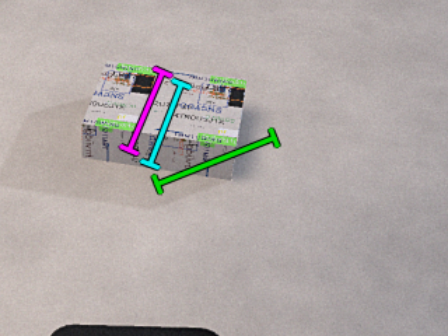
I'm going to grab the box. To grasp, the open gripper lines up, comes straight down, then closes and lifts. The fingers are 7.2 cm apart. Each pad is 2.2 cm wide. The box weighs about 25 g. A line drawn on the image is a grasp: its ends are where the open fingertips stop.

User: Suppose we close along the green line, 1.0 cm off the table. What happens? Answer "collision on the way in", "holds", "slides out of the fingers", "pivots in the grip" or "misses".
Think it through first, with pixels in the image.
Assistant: Open fingertips: (157, 184) and (274, 137)
Way in: clear.
The fingers overlap it by 1.2 cm from their tips.
They meet a corner or a slope.
That's too steep for friction to hold.
Answer: slides out of the fingers
